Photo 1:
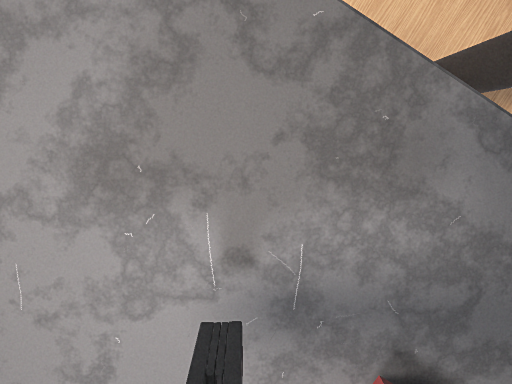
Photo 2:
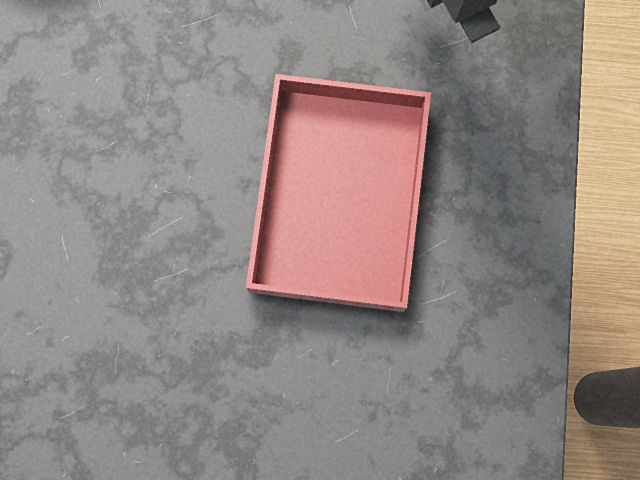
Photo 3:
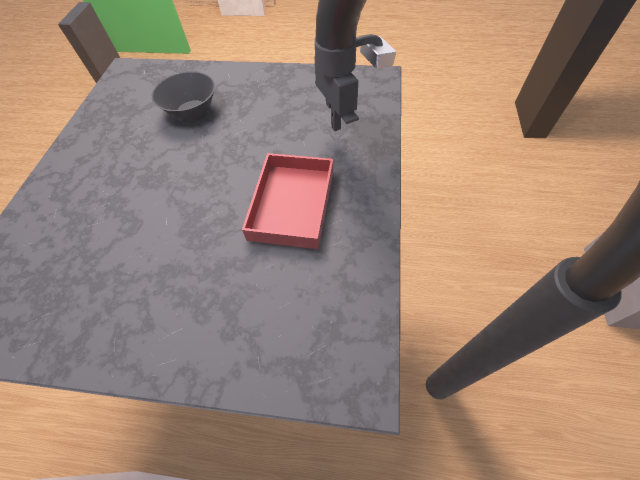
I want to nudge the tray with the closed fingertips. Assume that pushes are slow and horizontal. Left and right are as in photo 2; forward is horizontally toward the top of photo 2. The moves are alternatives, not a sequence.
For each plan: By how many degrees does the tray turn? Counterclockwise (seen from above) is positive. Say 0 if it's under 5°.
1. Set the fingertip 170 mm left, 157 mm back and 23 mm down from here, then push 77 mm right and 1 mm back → 0
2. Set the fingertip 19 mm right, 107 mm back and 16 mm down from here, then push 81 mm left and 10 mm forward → 26
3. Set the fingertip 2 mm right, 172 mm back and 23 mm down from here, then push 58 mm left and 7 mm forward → 0
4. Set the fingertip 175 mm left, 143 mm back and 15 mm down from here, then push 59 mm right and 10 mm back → 0
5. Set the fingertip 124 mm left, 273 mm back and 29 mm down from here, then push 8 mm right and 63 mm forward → -8
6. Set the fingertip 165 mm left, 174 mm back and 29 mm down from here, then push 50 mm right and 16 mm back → 17
